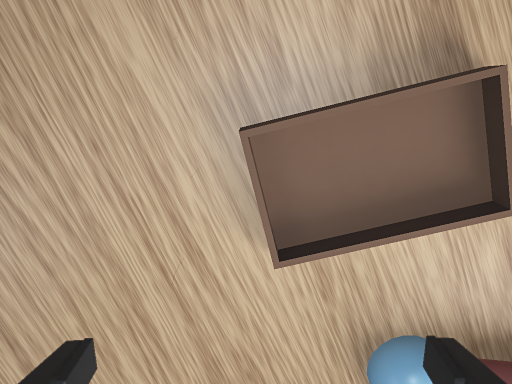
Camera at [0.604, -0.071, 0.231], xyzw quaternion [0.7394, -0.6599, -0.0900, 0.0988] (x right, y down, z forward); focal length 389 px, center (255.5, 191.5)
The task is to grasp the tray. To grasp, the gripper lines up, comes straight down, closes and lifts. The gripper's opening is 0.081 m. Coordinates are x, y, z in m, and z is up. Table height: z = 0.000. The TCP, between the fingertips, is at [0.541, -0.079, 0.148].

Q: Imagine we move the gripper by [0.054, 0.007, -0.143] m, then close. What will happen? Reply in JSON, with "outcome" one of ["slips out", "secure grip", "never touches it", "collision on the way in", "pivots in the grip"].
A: {"outcome": "collision on the way in"}

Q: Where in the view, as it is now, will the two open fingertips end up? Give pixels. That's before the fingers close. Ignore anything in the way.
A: [185, 103] and [329, 101]

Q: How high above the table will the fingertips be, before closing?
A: 0.006 m

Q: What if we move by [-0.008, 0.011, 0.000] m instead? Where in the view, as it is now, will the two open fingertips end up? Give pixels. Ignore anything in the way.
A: [50, 376] and [371, 373]

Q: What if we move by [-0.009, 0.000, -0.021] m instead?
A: [123, 331] and [388, 329]

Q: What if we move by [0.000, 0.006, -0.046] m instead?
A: [129, 266] and [353, 264]

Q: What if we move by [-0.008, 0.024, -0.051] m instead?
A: [84, 273] and [299, 272]

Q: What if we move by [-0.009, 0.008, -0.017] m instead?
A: [90, 335] and [364, 334]
